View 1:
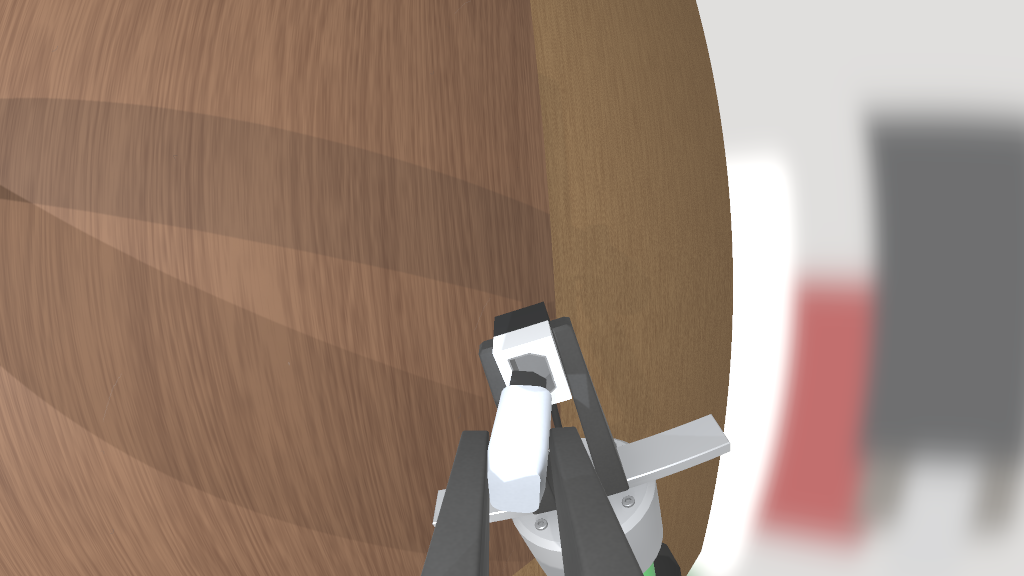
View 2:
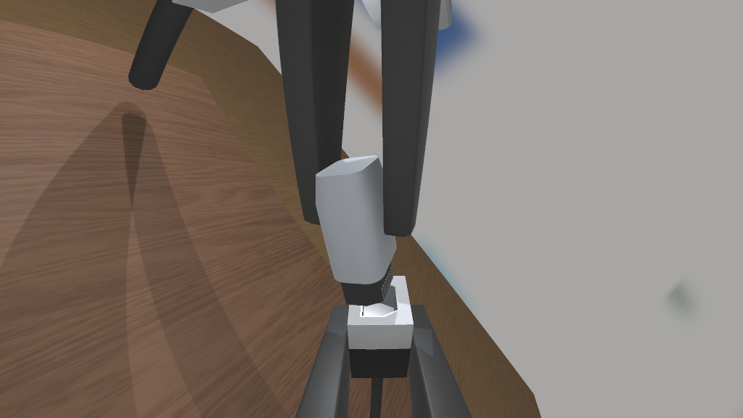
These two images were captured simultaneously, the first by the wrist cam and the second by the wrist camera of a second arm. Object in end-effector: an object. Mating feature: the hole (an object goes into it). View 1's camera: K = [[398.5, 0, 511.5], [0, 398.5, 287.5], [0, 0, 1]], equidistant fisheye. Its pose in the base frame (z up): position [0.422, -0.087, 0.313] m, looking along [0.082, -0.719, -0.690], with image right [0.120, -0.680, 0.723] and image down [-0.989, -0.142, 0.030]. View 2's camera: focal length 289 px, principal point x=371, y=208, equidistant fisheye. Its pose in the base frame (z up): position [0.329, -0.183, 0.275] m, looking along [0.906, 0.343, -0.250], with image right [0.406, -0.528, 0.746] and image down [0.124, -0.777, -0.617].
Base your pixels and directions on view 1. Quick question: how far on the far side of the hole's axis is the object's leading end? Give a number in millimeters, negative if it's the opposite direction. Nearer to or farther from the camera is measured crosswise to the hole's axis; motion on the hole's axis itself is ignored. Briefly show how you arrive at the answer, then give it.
View 1: leading end at x=529, y=392, hole at x=534, y=377
View 2: leading end at x=372, y=288, hole at x=379, y=297
Let g be the gap along the axis, d the offset away from view 1's camera, and s the offset to the right in view 1
s ≈ -1.7 mm
In view 1 it looks 4.2 mm out along the axis: 0.56 g + 0.83 d + 0.01 s = 4.2
In view 2 it looks 2.6 mm out along the axis: 0.79 g - 0.61 d - 0.11 s = 2.6
Solving: g = 4.6 mm, d = 2.0 mm
Answer: 2.0
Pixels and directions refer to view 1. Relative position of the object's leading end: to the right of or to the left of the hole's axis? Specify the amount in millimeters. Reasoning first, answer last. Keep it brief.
Leading end at x=529, y=392, hole at x=534, y=377
Gap along the axis ≈ 4.6 mm
Pushed straight in, it lands at x=528, y=383
Its miss has a component of 5.9 px left
Scale that way ≈ 3.45 px/mm
Offset = 5.9 / 3.45 = 1.7 mm
Answer: 1.7 mm left
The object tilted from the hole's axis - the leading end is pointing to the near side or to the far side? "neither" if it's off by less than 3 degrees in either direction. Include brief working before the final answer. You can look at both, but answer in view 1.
Leading end at x=529, y=392
30 mm back along its center line: x=516, y=475
If it were straight, that would be at x=536, y=471
The difference has a component of 3.7 px to the far side
At about 2.91 px/mm, that's 3.7 / 2.91 = 1.3 mm
Its back end leans asin(1.3 / 30) = 2° that way, so its leading end points to the near side
Answer: neither
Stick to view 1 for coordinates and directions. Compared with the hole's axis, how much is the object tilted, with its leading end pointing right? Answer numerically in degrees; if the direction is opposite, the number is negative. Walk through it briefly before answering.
Leading end at x=529, y=392
30 mm back along its center line: x=516, y=475
If it were straight, that would be at x=536, y=471
The difference has a component of 20.5 px left
At about 4.51 px/mm, that's 20.5 / 4.51 = 4.5 mm
Its back end leans asin(4.5 / 30) = 9° that way, so its leading end points right
Answer: 9
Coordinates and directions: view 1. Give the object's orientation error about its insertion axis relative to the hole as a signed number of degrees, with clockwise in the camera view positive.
18°
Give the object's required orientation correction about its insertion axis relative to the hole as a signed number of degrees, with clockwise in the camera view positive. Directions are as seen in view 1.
-18°
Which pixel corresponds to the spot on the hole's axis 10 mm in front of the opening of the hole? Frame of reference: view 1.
x=536, y=398
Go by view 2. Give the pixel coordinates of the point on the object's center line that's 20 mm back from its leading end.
x=359, y=223
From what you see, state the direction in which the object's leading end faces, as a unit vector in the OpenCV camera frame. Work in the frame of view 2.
[0.16, 0.92, 0.36]
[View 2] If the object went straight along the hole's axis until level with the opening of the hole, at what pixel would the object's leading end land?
x=372, y=301
